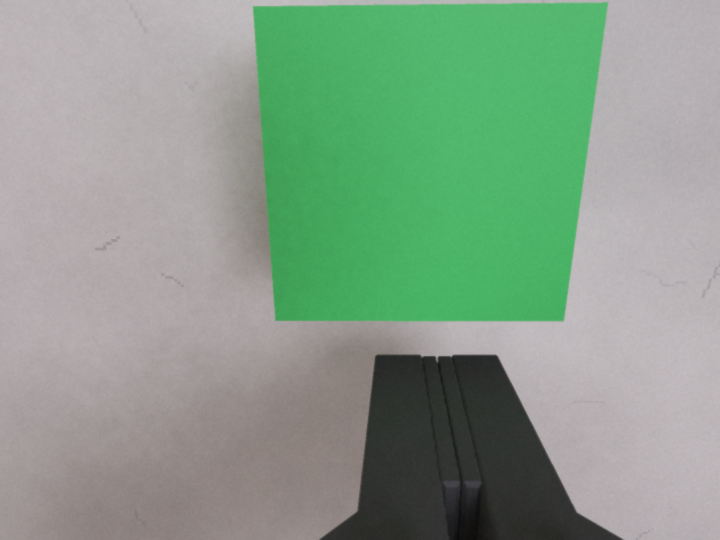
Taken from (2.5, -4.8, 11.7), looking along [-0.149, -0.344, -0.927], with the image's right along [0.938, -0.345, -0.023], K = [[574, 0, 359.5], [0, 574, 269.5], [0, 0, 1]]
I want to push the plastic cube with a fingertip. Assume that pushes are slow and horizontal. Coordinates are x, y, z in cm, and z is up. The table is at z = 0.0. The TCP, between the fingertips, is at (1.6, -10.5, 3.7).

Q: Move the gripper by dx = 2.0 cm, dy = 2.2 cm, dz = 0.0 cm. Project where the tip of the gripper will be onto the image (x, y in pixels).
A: (520, 248)

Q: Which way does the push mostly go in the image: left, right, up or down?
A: up

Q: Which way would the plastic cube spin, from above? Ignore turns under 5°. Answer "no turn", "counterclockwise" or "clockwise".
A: counterclockwise

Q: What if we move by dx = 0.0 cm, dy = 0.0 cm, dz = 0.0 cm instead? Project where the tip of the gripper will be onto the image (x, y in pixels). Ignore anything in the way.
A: (435, 403)

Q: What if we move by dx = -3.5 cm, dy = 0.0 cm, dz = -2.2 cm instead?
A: (266, 388)

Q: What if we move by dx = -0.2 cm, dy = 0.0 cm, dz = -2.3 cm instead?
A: (414, 339)

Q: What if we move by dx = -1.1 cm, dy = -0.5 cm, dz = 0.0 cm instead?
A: (383, 443)

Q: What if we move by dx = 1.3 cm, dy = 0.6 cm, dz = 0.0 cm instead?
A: (500, 353)

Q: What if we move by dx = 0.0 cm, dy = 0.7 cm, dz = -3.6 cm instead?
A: (409, 282)
